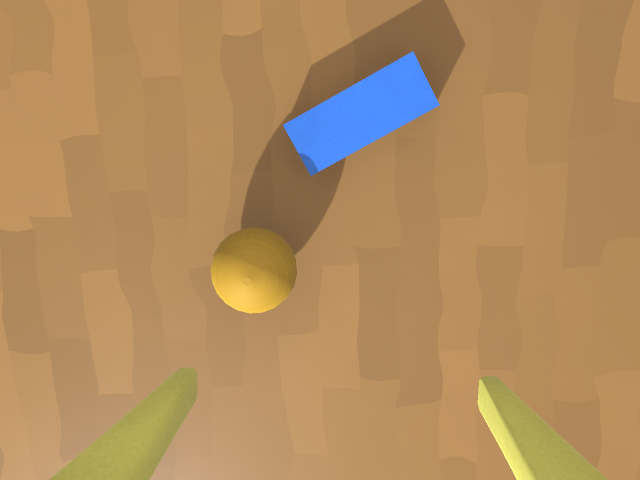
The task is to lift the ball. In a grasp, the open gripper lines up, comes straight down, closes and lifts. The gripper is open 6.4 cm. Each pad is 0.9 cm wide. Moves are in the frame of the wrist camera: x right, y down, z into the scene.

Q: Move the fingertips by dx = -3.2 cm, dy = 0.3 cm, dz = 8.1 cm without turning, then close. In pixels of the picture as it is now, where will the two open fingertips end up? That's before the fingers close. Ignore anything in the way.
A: [162, 334] and [330, 338]

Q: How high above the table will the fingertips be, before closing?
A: 1.7 cm

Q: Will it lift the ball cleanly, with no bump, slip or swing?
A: No

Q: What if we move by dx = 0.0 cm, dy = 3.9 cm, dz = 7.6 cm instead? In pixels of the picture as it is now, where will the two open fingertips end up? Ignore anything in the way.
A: [243, 433] and [417, 438]

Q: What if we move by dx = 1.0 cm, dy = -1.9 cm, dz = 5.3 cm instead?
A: [263, 282] and [459, 286]

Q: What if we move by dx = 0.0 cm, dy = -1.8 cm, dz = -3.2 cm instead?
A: [155, 329] and [534, 339]

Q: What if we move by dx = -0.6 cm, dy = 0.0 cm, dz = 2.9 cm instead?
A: [199, 356] and [427, 362]
